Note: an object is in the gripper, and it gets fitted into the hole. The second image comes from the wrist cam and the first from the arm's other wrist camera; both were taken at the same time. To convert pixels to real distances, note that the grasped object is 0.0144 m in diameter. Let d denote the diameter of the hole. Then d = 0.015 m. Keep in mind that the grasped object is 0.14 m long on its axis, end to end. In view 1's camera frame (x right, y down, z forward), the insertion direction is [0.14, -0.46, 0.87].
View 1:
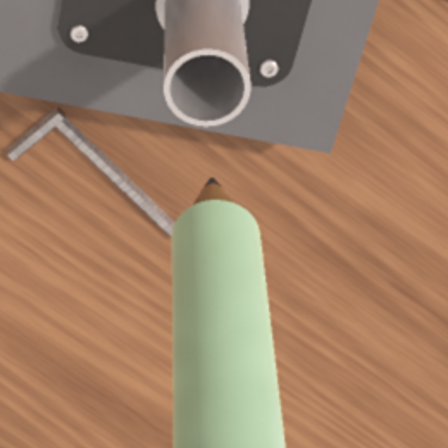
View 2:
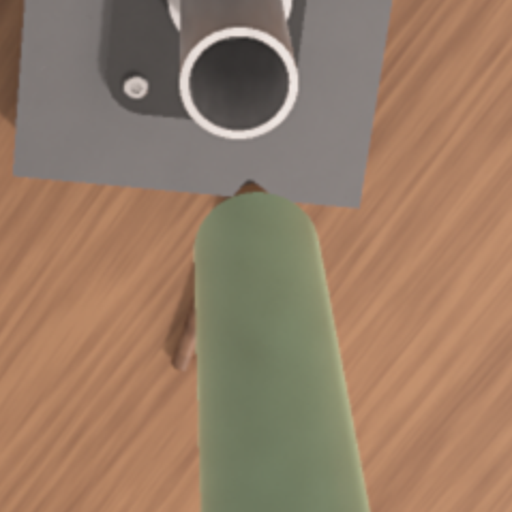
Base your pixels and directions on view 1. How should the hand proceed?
It's lined up and straight, so slide it straight in.
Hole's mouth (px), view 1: (207, 88)
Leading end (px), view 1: (212, 181)
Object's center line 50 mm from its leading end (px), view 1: (222, 351)
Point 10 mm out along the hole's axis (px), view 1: (208, 110)
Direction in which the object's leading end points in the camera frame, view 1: [0.13, -0.46, 0.88]
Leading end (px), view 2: (249, 184)
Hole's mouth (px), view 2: (239, 83)
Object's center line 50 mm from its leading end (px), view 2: (271, 386)
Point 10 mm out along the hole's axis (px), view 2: (241, 107)
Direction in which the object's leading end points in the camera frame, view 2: [-0.03, -0.38, 0.92]
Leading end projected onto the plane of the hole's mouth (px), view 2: (239, 83)
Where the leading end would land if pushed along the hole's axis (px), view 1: (206, 88)
